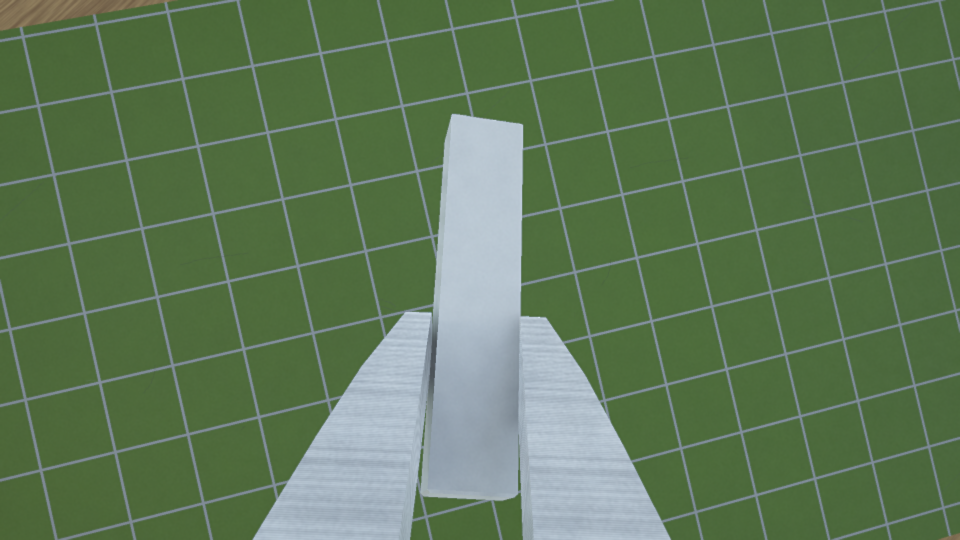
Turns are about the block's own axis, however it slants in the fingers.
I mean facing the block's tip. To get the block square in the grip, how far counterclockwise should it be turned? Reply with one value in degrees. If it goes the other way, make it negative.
-10.1

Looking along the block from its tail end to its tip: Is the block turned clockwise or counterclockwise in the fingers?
clockwise

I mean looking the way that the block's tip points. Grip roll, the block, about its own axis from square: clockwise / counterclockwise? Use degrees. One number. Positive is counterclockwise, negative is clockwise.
-10.1

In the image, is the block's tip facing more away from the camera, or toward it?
away

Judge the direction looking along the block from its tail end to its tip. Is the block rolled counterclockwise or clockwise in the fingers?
clockwise
